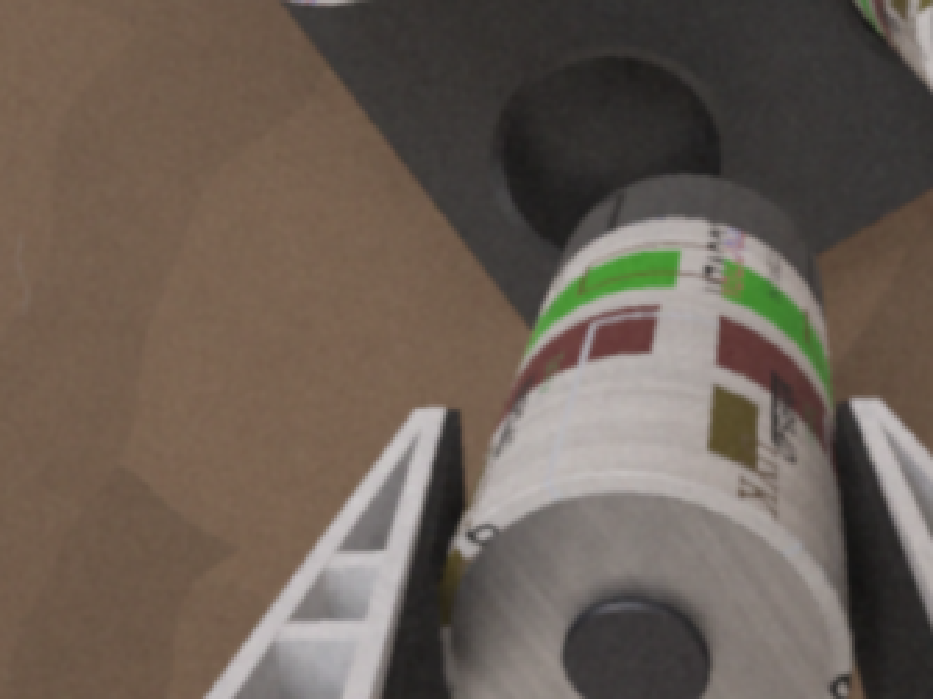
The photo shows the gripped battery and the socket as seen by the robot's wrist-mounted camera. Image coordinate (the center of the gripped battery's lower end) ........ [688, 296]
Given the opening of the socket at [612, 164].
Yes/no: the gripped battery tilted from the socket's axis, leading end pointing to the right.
Yes

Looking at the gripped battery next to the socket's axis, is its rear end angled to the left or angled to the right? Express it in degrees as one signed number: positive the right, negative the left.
-7.7

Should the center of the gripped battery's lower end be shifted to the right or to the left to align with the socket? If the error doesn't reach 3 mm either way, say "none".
Left

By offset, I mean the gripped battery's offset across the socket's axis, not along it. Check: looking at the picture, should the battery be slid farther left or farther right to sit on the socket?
Farther left

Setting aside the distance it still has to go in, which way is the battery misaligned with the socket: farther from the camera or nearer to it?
Farther

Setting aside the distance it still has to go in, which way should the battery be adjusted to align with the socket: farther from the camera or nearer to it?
Nearer

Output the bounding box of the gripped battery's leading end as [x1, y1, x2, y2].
[558, 174, 821, 410]

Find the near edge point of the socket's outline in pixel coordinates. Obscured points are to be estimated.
[601, 58]

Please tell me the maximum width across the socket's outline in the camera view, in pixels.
219 px

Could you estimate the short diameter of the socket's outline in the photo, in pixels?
204 px

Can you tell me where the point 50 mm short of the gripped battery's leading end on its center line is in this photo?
[650, 561]

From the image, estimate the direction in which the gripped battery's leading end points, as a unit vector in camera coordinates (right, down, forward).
[0.13, -0.34, 0.93]

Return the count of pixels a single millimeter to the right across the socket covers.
6.3

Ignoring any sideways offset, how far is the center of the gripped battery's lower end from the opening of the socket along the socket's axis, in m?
0.045 m

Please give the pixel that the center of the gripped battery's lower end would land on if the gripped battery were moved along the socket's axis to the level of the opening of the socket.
[669, 170]

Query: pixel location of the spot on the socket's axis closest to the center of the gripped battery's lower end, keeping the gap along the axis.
[615, 288]
